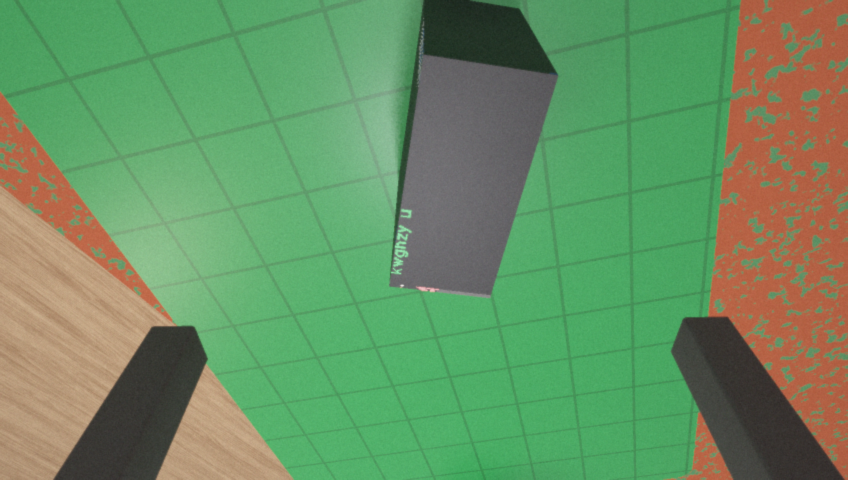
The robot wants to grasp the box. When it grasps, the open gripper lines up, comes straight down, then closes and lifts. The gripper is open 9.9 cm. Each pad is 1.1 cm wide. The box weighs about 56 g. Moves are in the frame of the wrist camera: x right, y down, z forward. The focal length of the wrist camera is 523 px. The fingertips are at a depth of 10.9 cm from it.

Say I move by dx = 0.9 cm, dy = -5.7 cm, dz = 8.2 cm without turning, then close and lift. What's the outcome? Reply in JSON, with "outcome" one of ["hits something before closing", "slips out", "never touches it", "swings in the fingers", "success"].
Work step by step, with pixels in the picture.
Open fingertips: (319, 144) and (591, 138)
Their height above the table: 3.8 cm
Way in: clear.
The fingers overlap it by 3.6 cm from their tips.
Width at the pads: 3.8 cm
Once gripped, the pads press on it about 10° from head-on.
Weight: about 56 g
Center of mass: (456, 142), 0.2 cm horizontally from the middle of where it's gripped
The pads can hold that.
Answer: {"outcome": "success"}

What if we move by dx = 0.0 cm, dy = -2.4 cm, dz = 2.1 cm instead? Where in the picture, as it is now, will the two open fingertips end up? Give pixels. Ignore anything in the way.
(237, 231) and (635, 222)
